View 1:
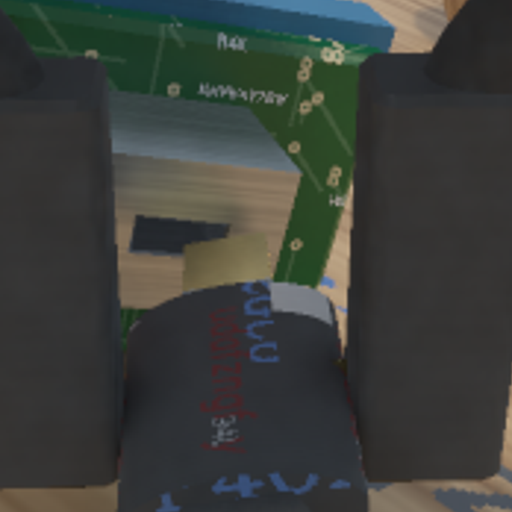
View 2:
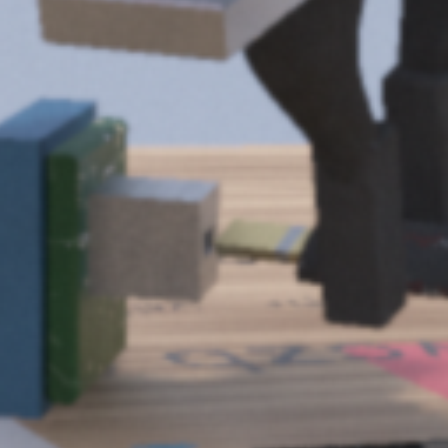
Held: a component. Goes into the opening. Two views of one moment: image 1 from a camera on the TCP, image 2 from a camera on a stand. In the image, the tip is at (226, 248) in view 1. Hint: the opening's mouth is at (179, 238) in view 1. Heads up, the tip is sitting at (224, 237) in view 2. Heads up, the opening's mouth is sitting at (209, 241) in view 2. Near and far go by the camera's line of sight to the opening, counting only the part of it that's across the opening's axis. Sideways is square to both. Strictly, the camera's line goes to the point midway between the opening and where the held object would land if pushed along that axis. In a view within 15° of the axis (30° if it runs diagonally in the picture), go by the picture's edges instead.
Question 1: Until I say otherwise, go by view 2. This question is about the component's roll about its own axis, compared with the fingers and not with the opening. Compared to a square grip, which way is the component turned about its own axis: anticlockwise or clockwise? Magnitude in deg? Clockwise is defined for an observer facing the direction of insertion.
9° anticlockwise
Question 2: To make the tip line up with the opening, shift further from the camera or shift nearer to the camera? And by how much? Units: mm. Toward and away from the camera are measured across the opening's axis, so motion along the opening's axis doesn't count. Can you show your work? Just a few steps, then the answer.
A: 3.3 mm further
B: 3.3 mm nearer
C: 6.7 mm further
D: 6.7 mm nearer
View 2: tip at (224, 237), opening at (209, 241)
View 1: tip at (226, 248), opening at (179, 238)
Let g be the gap along the axis, d the offset away from view 2's camera, and s the offset downward in view 2
s ≈ -0.7 mm
In view 2 it looks 1.8 mm out along the axis: 0.99 g + 0.14 d = 1.8
In view 1 it looks 2.7 mm across the axis (right is positive): 0.66 d - 0.75 s = 2.7
Solving: g = 1.4 mm, d = 3.3 mm
Final answer: B
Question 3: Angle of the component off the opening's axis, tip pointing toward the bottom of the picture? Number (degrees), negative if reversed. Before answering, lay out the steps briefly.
Tip at (224, 237)
20 mm back along its center line: (373, 254)
If it were straight, that would be at (383, 247)
The difference has a component of 7.2 px toward the bottom of the picture
At about 8.1 px/mm, that's 7.2 / 8.1 = 0.9 mm
Its rear end leans asin(0.9 / 20) = 3° that way, so its tip points toward the top of the picture
Final answer: -3
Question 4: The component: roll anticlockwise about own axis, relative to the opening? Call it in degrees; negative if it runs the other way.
22
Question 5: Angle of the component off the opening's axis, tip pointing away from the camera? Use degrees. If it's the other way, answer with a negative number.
16
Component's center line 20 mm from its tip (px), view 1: (233, 381)
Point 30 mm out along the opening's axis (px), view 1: (315, 471)
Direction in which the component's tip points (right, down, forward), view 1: [-0.02, -0.54, 0.84]
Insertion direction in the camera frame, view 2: [-1.00, -0.06, -0.04]
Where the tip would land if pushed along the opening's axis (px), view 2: (213, 236)
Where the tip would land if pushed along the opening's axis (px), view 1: (221, 240)
